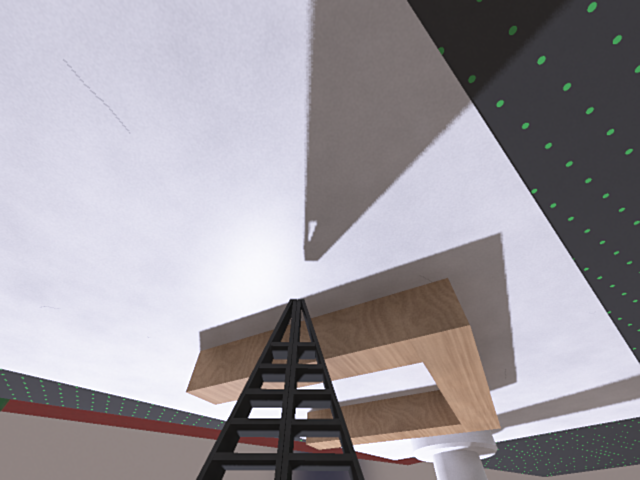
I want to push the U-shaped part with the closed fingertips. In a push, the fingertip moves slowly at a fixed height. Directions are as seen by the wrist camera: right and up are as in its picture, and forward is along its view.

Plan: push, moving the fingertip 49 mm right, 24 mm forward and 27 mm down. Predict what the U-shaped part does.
It slides, and turns clockwise by about 10° (seen from above).

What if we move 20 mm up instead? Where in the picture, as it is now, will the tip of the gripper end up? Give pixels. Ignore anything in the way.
(297, 259)

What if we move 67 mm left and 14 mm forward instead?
(165, 297)

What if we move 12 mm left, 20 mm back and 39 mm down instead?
(259, 423)
